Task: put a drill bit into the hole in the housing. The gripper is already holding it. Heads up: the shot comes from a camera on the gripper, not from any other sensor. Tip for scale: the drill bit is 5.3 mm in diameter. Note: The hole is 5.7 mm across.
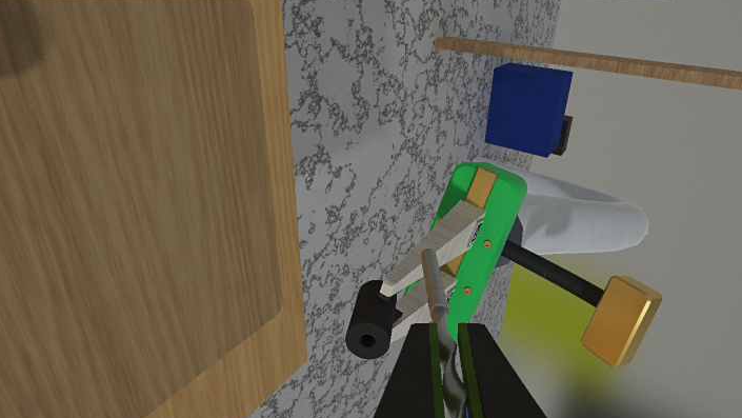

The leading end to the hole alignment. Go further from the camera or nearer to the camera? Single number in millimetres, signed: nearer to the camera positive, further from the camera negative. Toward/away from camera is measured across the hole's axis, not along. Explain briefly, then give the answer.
Leading end at (428, 254), hole at (367, 341)
Gap along the axis ≈ 0.4 mm
Pushed straight in, it lands at (428, 253)
Its miss has a component of 96.1 px nearer to the camera
Scale that way ≈ 2.37 px/mm
Offset = 96.1 / 2.37 = 40.5 mm
So: -40.5

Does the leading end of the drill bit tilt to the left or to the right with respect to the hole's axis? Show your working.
Leading end at (428, 254)
50 mm back along its center line: (452, 376)
If it were straight, that would be at (422, 375)
The difference has a component of 29.7 px to the right
At about 4.56 px/mm, that's 29.7 / 4.56 = 6.5 mm
Its back end leans asin(6.5 / 50) = 7° that way, so its leading end points to the left
So: left
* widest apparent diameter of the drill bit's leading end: 13 px
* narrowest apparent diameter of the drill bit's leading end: 11 px
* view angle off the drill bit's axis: 32°
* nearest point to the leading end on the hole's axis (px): (367, 342)
